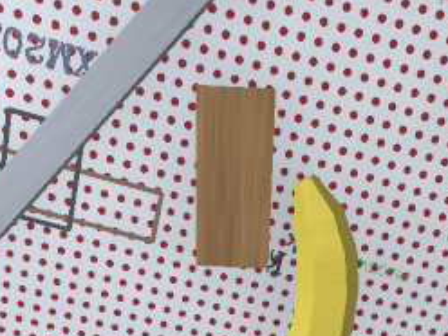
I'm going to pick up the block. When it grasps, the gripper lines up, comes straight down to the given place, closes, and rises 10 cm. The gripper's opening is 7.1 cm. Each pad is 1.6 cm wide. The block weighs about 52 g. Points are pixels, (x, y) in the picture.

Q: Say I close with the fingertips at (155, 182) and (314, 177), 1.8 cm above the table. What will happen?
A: It's held firmly, and lifts cleanly.
